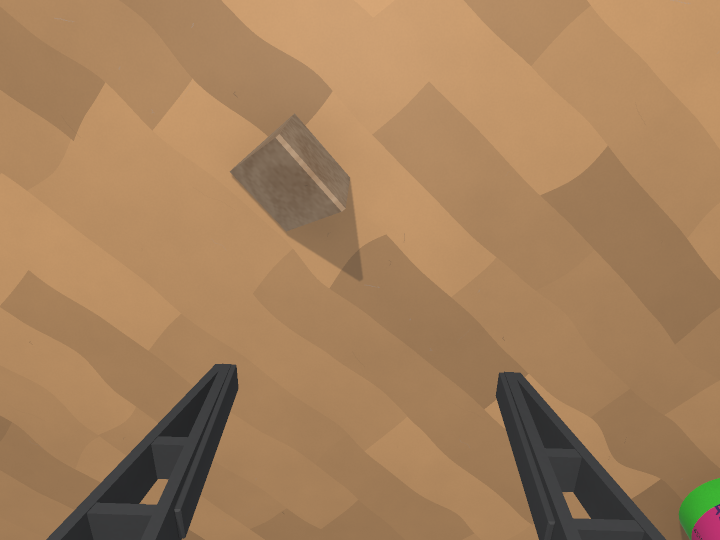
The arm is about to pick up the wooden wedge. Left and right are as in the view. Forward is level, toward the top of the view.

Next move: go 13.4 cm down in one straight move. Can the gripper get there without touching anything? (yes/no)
no
